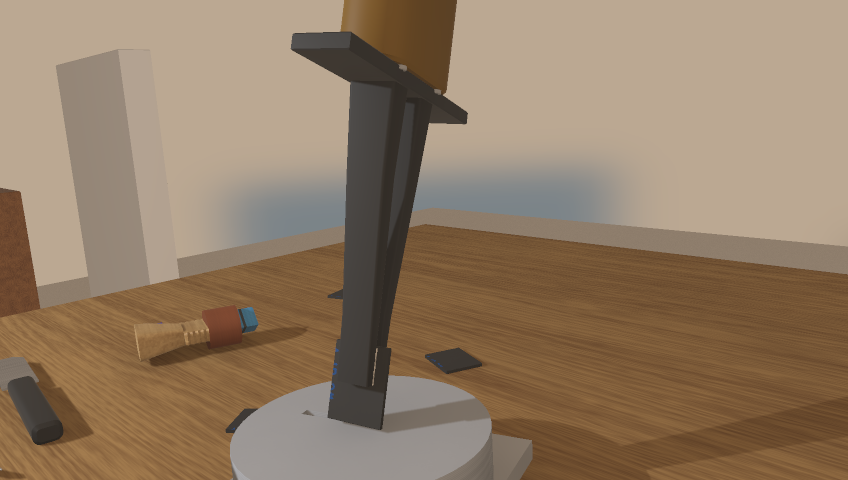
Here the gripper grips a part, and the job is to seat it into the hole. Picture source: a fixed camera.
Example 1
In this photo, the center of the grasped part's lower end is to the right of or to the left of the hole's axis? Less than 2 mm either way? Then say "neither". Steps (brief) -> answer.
Lower end at (354, 423), hole at (330, 416)
Gap along the axis ≈ 2.0 mm
Pushed straight in, it lands at (354, 428)
Its miss has a component of 23.4 px to the right
Scale that way ≈ 2.48 px/mm
Offset = 23.4 / 2.48 = 9.4 mm
Answer: right
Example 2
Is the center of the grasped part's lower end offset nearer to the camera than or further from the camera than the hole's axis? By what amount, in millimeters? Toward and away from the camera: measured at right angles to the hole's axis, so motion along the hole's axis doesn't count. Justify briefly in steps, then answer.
Lower end at (354, 423), hole at (330, 416)
Gap along the axis ≈ 2.0 mm
Pushed straight in, it lands at (354, 428)
Its miss has a component of 14.9 px nearer to the camera
Scale that way ≈ 1.08 px/mm
Offset = 14.9 / 1.08 = 13.8 mm
Answer: 13.8 mm nearer
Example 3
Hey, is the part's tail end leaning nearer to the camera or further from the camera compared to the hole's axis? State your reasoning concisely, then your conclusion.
Lower end at (354, 423)
10 mm back along its center line: (357, 398)
If it were straight, that would be at (352, 400)
The difference has a component of 1.9 px further from the camera
At about 1.04 px/mm, that's 1.9 / 1.04 = 1.8 mm
Its tail end leans asin(1.8 / 10) = 10° that way, so its lower end points nearer to the camera
Answer: further
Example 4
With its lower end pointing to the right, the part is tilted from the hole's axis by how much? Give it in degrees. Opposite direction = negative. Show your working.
Lower end at (354, 423)
10 mm back along its center line: (357, 398)
If it were straight, that would be at (352, 400)
The difference has a component of 5.1 px to the right
At about 2.54 px/mm, that's 5.1 / 2.54 = 2.0 mm
Its tail end leans asin(2.0 / 10) = 12° that way, so its lower end points to the left
Answer: -12
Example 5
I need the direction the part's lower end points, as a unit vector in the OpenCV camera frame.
[-0.12, 0.99, -0.02]
